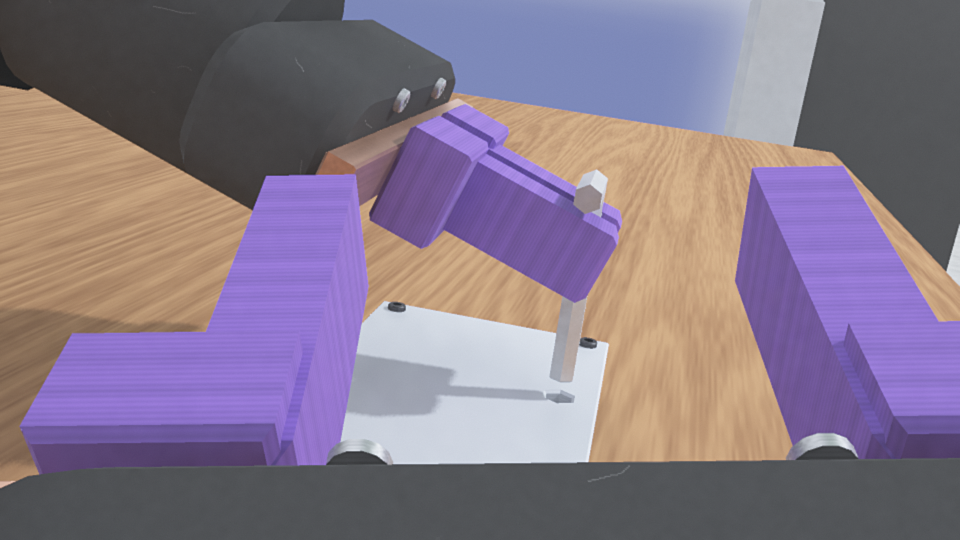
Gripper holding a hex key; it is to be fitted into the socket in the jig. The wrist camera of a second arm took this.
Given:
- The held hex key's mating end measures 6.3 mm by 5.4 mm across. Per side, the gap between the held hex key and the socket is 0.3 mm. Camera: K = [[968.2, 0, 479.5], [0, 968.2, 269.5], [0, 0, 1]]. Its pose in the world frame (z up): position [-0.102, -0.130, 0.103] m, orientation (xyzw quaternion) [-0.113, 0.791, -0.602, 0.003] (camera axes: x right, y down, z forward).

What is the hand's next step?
It's lined up and straight, so guide it straight in.
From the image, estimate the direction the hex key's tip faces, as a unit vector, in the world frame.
[0.00, 0.00, -1.00]
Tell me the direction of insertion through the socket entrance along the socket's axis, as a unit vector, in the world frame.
[0.00, 0.00, -1.00]
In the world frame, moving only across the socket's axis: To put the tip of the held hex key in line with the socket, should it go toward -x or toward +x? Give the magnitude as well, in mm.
-x, 0.1 mm
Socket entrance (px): (558, 396)
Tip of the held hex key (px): (561, 378)
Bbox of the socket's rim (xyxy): [545, 390, 572, 401]
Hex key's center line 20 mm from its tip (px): (574, 297)
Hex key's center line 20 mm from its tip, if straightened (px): (574, 296)
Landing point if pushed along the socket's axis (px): (558, 396)
